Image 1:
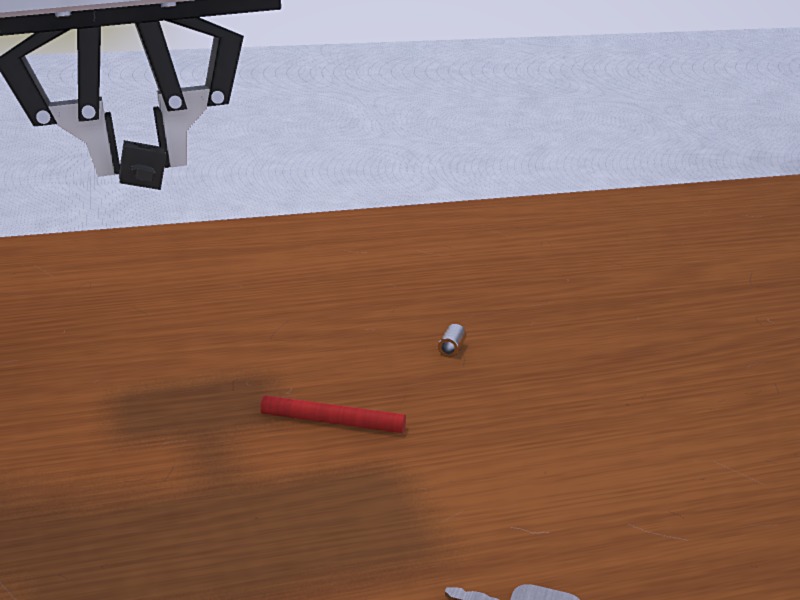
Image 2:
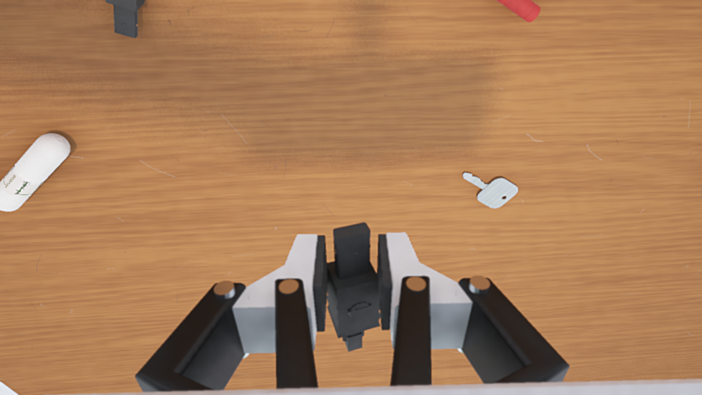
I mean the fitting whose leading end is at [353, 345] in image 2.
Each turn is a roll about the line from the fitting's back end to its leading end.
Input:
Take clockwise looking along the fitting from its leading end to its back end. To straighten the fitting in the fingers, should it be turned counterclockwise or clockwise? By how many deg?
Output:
counterclockwise, 18°
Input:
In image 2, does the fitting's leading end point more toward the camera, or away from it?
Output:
away
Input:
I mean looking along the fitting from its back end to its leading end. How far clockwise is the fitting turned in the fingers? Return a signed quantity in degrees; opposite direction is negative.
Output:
-18
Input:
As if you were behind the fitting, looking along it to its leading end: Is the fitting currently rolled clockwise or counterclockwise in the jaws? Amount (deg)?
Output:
counterclockwise, 18°
